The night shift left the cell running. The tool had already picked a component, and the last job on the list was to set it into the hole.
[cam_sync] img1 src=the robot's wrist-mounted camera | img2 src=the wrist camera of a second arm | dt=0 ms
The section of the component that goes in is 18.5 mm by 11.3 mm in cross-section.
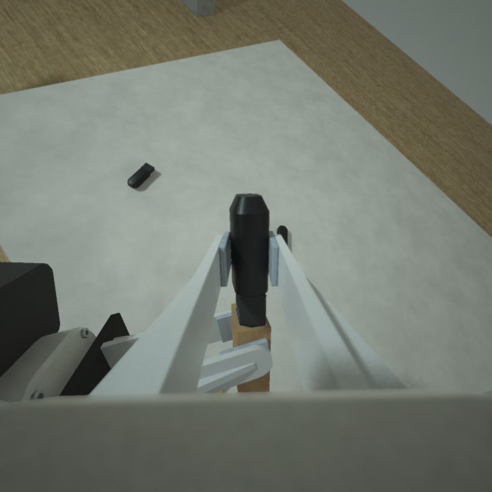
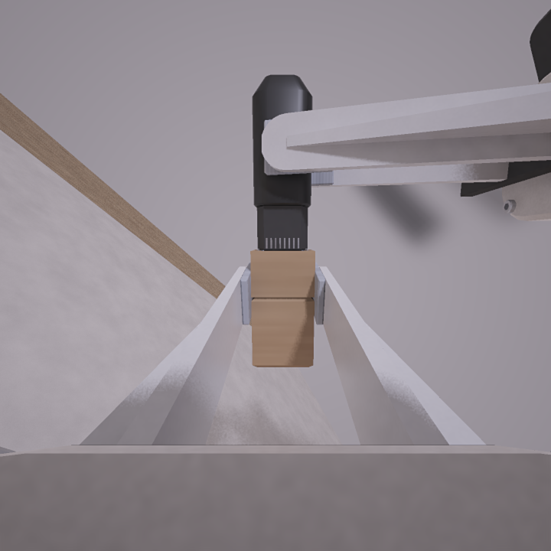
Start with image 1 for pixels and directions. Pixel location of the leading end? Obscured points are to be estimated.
(249, 313)
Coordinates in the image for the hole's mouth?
(249, 314)
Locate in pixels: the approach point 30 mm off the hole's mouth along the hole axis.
(249, 257)
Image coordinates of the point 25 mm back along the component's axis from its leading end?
(249, 266)
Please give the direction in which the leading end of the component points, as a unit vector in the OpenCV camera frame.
[0.00, 0.95, 0.31]
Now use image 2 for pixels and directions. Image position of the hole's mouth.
(282, 250)
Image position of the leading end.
(282, 249)
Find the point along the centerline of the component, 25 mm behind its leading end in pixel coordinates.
(282, 179)
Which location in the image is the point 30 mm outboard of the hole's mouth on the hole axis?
(282, 166)
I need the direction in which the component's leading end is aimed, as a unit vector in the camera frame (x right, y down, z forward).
[0.00, 0.99, 0.13]
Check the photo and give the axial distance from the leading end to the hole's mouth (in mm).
0.4 mm
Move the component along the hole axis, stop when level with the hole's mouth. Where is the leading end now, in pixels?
(282, 250)
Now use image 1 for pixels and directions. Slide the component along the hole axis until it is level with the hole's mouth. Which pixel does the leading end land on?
(249, 314)
